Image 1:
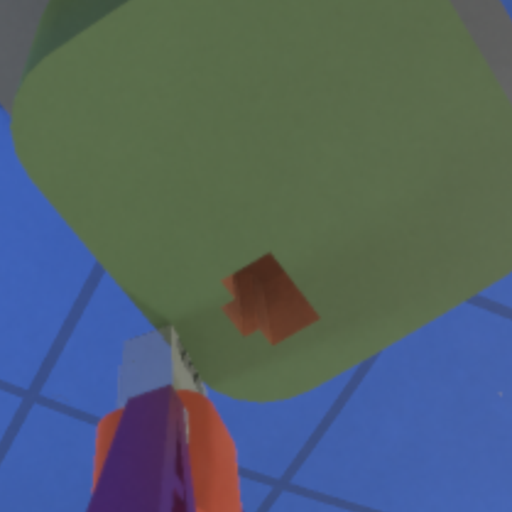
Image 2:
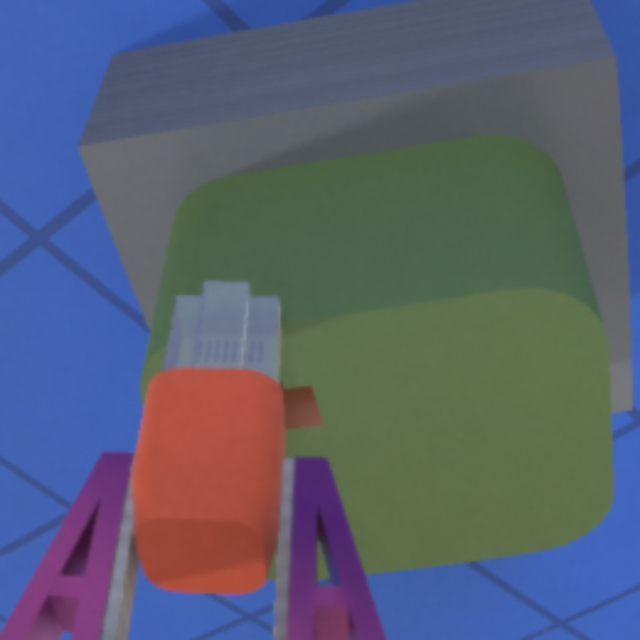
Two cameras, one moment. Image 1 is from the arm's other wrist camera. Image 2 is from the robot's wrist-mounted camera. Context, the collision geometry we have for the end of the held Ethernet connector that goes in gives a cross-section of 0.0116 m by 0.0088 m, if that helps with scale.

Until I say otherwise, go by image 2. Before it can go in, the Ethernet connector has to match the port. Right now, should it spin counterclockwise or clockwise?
counterclockwise
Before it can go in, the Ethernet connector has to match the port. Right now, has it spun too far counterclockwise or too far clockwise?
clockwise
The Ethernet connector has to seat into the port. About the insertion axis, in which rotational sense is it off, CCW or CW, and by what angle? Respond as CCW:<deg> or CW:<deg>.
CW:11
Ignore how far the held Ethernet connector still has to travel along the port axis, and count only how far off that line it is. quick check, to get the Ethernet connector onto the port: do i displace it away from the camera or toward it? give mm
away from the camera, 15.5 mm
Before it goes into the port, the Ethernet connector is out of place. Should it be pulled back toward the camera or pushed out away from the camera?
Pushed out
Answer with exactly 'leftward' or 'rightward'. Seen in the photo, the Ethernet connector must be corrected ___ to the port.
rightward
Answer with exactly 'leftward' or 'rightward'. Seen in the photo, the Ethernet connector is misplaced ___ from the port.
leftward
